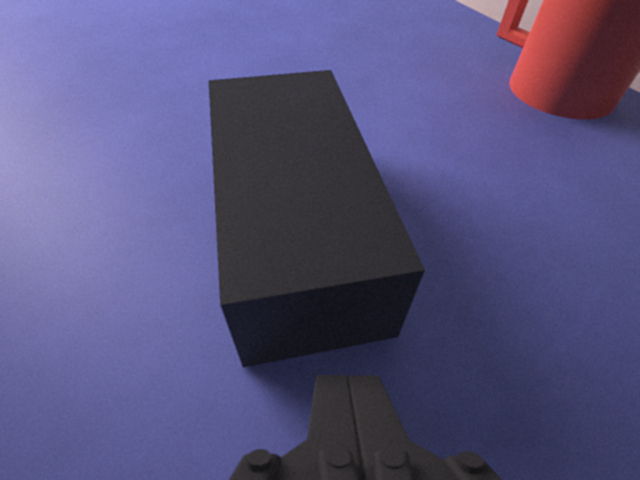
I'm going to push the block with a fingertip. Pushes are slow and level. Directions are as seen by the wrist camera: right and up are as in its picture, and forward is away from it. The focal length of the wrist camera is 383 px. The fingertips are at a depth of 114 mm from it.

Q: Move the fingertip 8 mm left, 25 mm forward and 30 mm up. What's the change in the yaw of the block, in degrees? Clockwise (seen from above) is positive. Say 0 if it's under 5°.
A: 0

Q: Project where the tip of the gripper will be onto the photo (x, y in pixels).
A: (319, 288)

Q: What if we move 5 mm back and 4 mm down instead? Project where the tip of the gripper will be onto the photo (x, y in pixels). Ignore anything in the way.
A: (348, 423)
